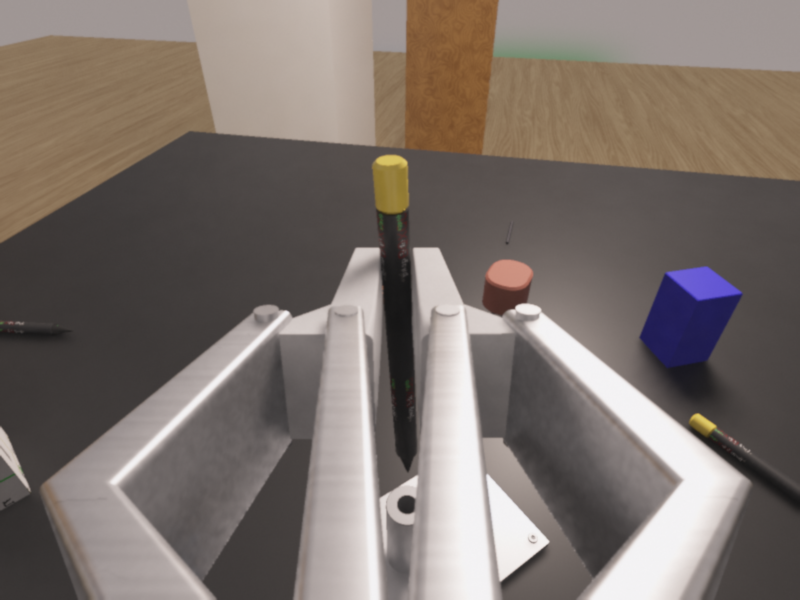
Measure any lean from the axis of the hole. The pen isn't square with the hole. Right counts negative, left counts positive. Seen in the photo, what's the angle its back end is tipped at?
3°

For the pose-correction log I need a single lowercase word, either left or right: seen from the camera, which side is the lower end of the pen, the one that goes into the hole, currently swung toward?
right

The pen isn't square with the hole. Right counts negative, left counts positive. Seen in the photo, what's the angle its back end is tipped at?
3°

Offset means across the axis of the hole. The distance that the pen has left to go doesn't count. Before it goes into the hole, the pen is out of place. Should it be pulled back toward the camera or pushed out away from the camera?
Pulled back

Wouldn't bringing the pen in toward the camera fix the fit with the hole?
Yes

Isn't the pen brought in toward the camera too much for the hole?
No
